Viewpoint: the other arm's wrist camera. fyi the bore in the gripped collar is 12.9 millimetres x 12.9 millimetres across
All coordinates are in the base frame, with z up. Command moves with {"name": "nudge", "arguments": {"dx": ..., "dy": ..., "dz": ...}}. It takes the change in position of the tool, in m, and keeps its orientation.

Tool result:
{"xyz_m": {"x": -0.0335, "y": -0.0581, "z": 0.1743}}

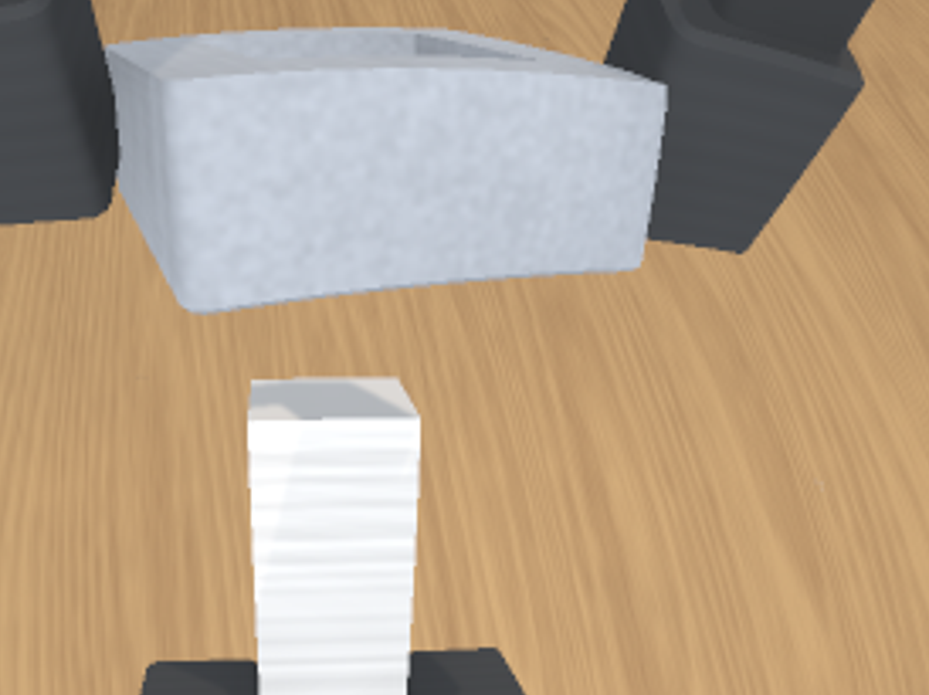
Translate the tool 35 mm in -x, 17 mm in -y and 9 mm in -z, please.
{"name": "nudge", "arguments": {"dx": -0.0350, "dy": -0.0170, "dz": -0.0090}}
